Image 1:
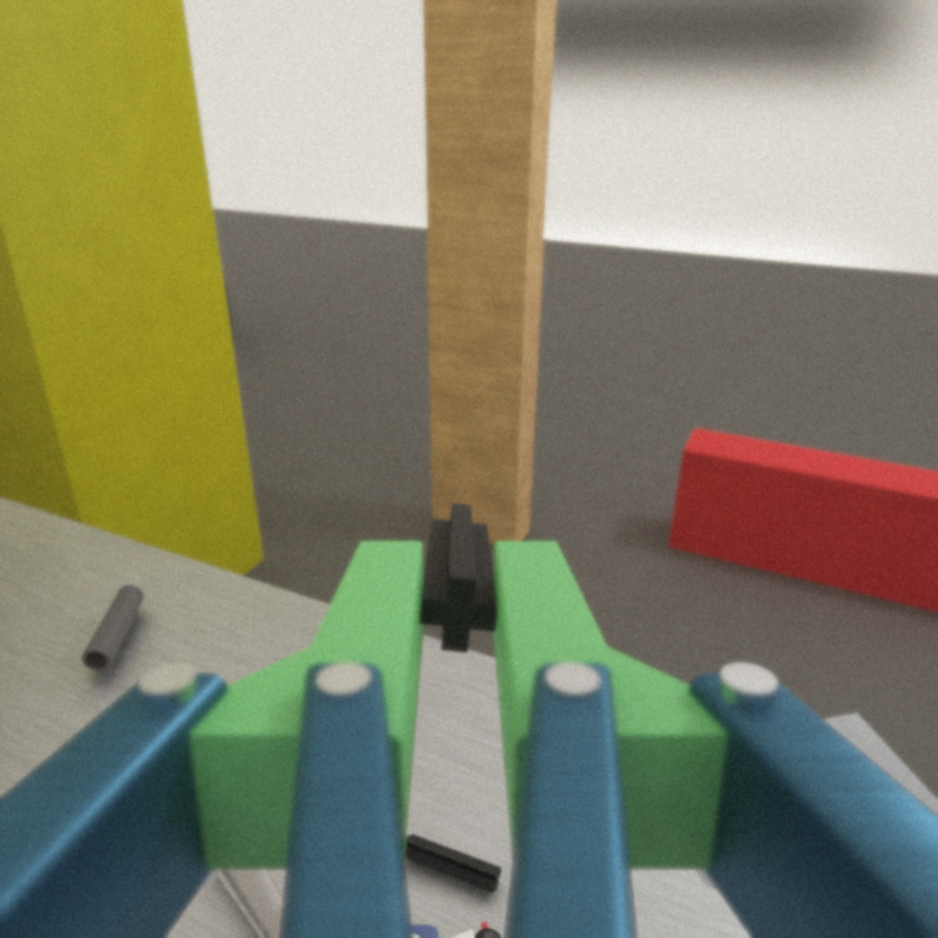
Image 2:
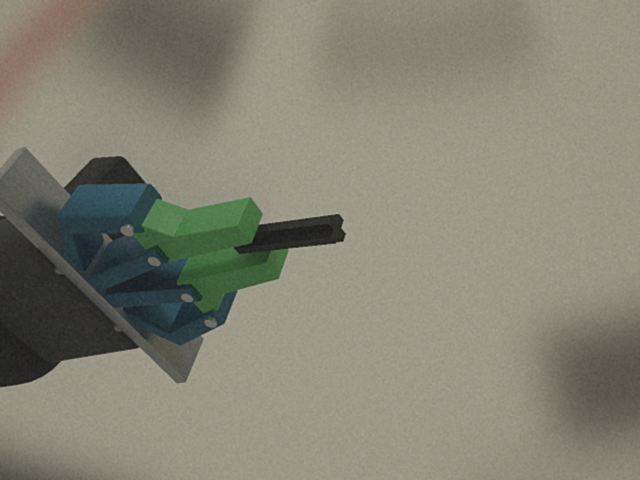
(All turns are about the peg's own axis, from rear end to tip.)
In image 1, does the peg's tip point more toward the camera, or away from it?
Away

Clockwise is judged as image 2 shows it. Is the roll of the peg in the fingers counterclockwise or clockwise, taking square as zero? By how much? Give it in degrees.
Counterclockwise, 6 deg

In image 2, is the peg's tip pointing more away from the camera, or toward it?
Toward
